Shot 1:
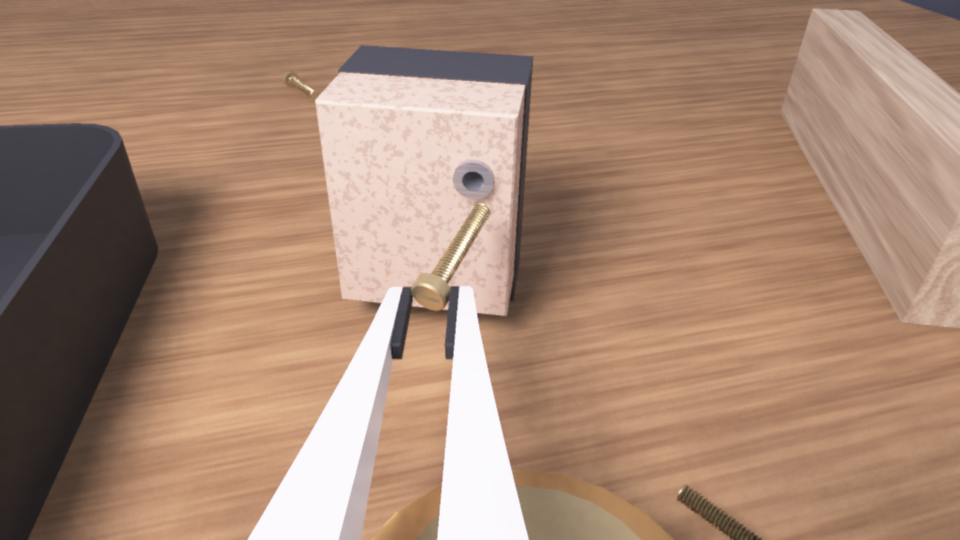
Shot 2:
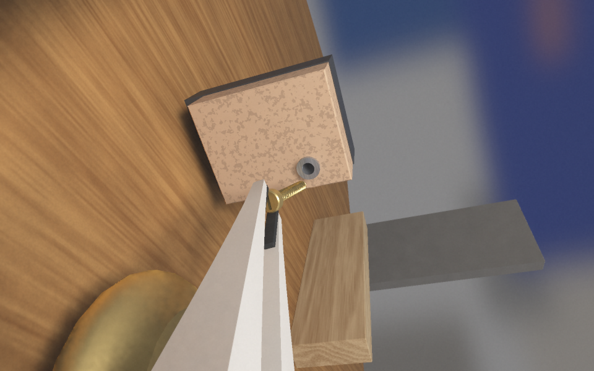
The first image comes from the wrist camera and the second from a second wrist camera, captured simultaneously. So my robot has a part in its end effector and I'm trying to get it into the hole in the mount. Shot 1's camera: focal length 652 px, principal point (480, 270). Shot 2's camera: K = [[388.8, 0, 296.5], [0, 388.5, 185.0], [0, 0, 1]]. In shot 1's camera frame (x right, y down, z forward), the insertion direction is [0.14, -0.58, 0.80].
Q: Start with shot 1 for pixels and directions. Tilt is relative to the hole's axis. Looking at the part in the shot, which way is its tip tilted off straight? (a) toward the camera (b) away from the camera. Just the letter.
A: a
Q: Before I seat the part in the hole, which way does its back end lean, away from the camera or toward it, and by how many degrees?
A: Away from the camera, by 16 degrees.
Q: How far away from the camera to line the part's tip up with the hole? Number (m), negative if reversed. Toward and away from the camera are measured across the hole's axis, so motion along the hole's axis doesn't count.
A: -0.0021
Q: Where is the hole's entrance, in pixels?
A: (473, 181)
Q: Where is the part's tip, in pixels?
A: (482, 209)
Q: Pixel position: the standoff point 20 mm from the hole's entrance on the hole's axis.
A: (461, 218)
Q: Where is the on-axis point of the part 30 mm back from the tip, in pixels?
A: (433, 289)
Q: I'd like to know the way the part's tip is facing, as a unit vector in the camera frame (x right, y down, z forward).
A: [0.40, -0.70, 0.60]
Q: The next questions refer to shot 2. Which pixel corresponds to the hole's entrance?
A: (308, 168)
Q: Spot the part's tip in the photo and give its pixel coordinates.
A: (301, 185)
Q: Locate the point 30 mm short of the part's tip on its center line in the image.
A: (272, 200)
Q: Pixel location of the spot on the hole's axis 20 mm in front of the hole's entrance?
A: (302, 186)
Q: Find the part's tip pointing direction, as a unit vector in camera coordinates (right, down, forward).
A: [0.41, -0.20, 0.89]
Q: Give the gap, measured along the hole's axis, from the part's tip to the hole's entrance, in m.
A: 0.0095 m
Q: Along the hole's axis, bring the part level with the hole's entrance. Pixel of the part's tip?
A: (304, 177)
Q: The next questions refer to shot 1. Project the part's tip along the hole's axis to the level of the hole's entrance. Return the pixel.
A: (487, 192)
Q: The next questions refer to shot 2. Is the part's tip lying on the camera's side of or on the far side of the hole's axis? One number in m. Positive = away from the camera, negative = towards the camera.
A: 0.0051
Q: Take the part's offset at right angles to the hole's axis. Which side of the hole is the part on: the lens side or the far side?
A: the far side
